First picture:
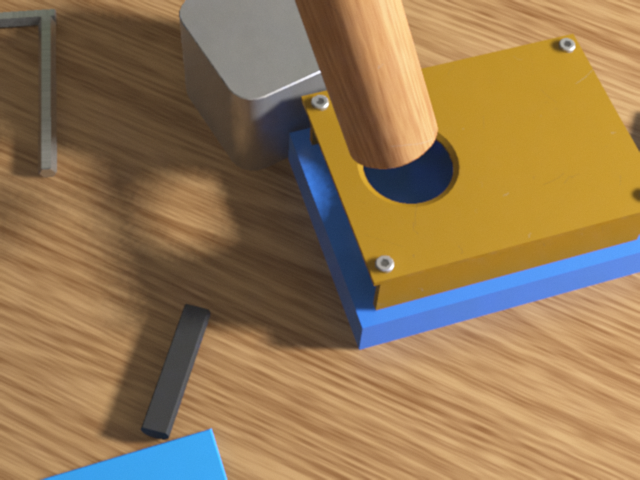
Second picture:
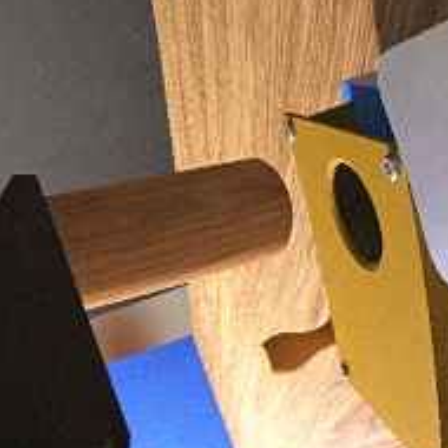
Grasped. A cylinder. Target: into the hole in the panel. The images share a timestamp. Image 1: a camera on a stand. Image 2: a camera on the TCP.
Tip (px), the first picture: (394, 142)
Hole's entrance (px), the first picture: (408, 163)
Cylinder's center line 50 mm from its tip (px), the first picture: (354, 19)
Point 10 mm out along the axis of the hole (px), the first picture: (411, 147)
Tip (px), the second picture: (263, 207)
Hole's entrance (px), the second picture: (353, 215)
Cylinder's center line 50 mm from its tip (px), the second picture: (120, 241)
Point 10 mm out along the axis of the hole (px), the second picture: (325, 226)
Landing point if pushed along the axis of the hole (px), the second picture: (337, 179)
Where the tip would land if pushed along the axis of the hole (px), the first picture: (387, 184)
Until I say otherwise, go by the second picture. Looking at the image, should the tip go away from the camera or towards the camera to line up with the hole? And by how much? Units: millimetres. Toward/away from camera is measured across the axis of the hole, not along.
Towards, 2.2 mm
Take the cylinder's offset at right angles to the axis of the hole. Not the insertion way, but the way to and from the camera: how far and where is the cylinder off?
2.2 mm too far from the camera
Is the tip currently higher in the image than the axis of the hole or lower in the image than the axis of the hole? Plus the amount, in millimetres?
Higher, 12.1 mm
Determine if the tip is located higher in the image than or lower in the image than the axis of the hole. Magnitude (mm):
Higher, 12.1 mm
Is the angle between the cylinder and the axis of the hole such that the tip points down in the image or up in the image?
Down
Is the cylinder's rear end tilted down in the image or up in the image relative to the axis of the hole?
Up
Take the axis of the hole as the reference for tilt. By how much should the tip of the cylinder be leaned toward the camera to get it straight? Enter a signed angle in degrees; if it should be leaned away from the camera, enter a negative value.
25°
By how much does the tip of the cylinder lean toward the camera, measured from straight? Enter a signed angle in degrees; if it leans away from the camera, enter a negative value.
-25°
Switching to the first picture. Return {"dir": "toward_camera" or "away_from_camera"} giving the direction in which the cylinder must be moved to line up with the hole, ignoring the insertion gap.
{"dir": "away_from_camera"}
